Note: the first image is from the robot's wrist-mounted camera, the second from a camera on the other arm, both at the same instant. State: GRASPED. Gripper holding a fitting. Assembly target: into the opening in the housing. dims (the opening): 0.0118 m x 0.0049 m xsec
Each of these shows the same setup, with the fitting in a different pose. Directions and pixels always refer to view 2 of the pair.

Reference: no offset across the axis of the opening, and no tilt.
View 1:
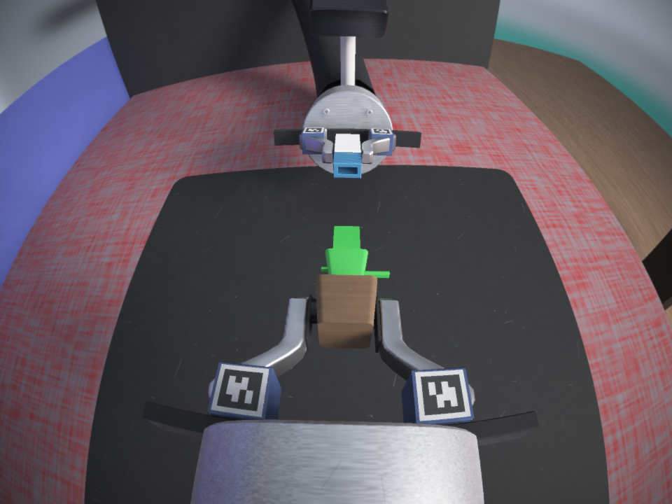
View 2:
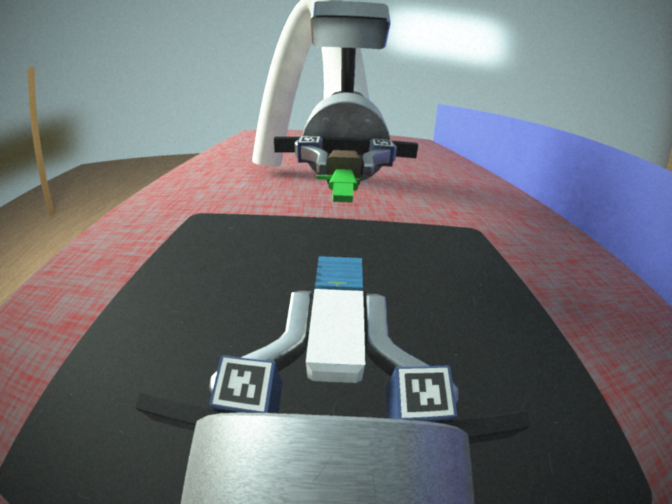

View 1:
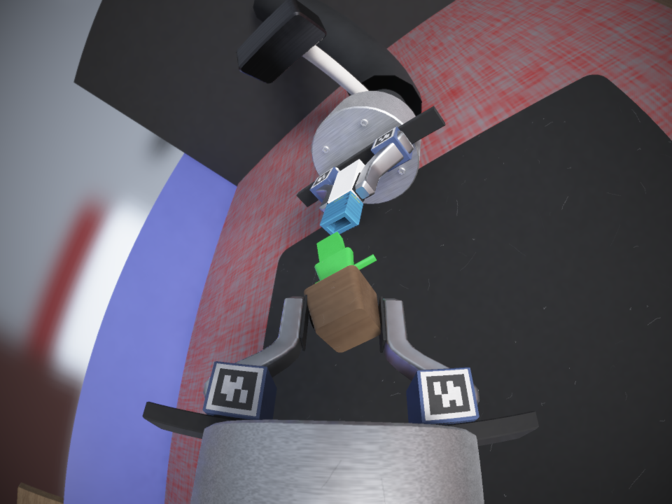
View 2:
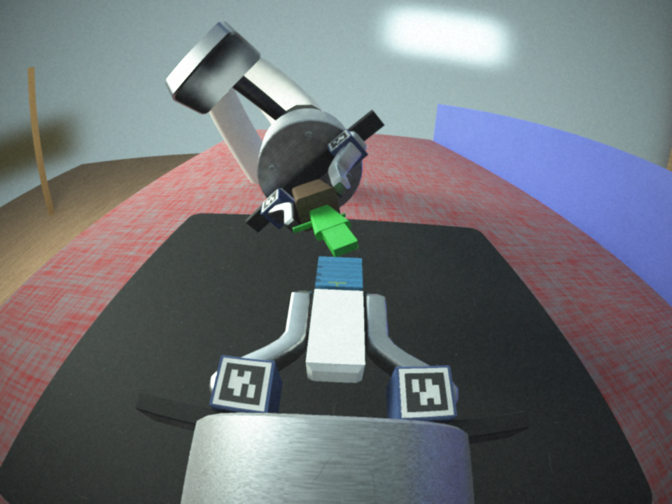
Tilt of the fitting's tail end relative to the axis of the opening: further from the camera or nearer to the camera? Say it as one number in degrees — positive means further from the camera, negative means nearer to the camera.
2.6
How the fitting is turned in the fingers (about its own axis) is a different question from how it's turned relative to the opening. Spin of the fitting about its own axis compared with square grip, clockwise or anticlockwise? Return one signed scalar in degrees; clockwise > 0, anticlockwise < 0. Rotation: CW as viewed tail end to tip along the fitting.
-30.5
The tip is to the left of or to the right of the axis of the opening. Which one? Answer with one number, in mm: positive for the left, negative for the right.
-2.5

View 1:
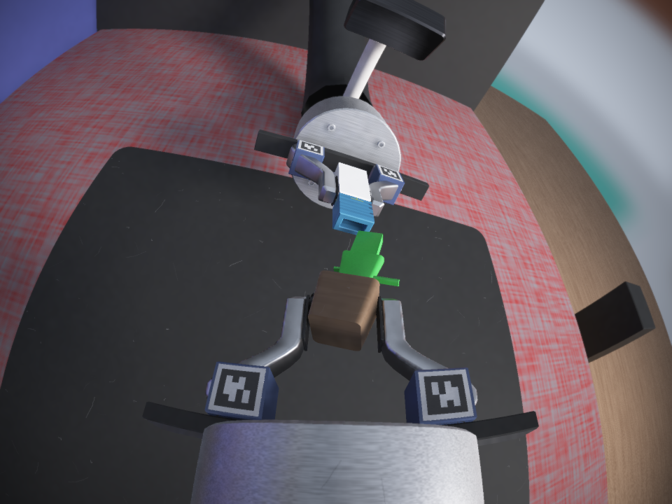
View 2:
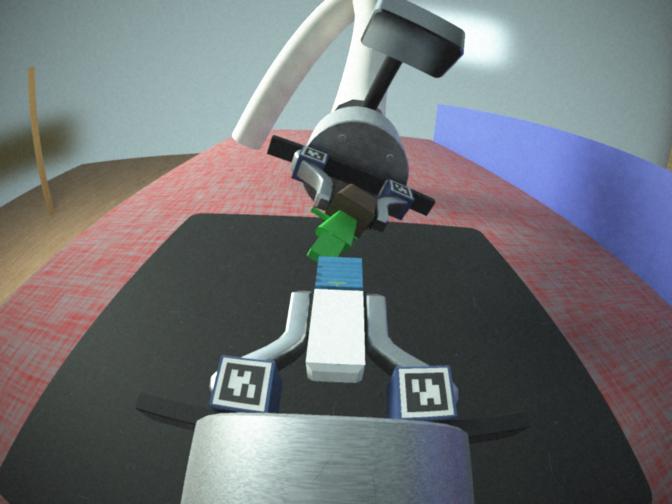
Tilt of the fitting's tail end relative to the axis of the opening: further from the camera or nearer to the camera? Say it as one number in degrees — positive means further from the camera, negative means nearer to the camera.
1.3
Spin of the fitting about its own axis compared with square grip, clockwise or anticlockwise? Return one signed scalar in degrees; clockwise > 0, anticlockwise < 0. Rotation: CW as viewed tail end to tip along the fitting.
-3.7
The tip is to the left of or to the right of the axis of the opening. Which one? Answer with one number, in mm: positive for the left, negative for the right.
8.5
